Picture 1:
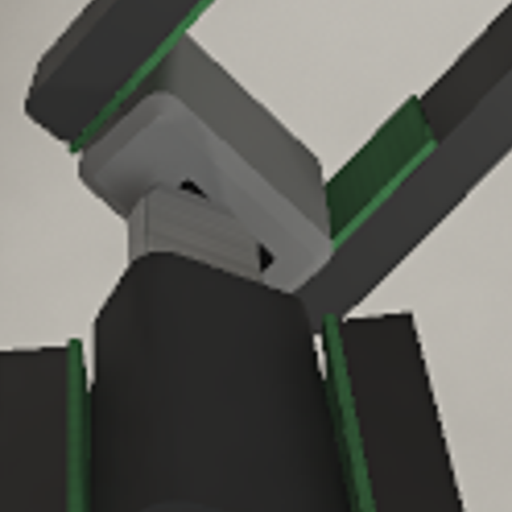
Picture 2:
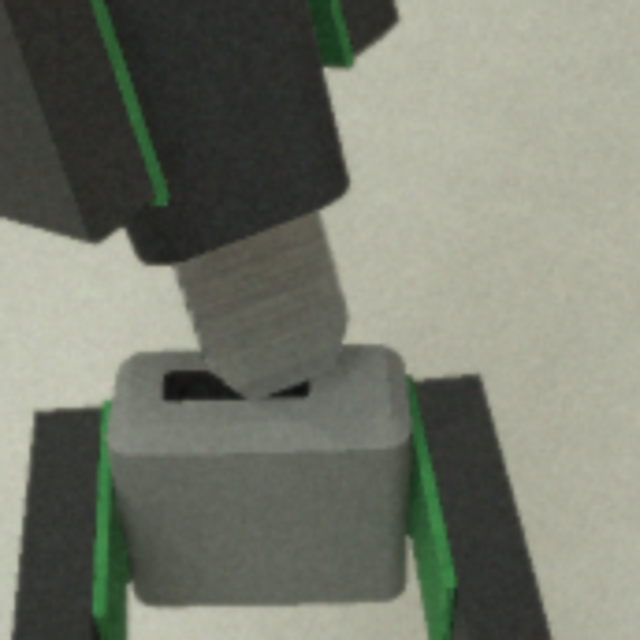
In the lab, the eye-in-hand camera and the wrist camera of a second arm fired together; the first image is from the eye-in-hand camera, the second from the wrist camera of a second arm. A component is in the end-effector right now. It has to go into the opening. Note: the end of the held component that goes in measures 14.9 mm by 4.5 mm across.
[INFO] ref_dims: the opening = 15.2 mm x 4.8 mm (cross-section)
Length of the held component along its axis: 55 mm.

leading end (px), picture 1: (189, 202)
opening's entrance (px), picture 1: (218, 231)
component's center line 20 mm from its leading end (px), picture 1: (200, 317)
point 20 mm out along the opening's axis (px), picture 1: (216, 316)
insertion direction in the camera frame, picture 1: [0.05, -0.30, 0.95]
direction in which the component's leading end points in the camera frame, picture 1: [-0.04, -0.49, 0.87]
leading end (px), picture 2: (289, 378)
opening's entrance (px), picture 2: (235, 384)
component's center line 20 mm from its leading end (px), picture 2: (236, 210)
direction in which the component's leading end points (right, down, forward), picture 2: [0.28, 0.88, 0.38]
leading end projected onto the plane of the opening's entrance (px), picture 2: (289, 386)
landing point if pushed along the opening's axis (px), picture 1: (189, 198)

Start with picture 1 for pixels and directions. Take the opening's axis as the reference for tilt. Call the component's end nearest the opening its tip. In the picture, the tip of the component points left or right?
left

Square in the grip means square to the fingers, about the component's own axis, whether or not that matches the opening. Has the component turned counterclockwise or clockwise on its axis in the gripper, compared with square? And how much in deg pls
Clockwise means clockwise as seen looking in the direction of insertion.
clockwise, 32°

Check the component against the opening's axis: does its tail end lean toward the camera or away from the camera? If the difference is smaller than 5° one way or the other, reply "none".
away

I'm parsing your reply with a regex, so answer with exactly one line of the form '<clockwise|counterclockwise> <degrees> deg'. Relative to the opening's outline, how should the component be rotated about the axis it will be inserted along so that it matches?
clockwise 18 deg

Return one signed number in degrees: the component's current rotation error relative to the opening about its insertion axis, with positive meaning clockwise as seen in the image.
-18

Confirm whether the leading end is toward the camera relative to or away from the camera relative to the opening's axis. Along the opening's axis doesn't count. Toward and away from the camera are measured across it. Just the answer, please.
toward

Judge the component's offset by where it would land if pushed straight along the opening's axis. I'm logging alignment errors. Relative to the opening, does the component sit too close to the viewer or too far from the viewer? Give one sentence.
It sits too close to the viewer.
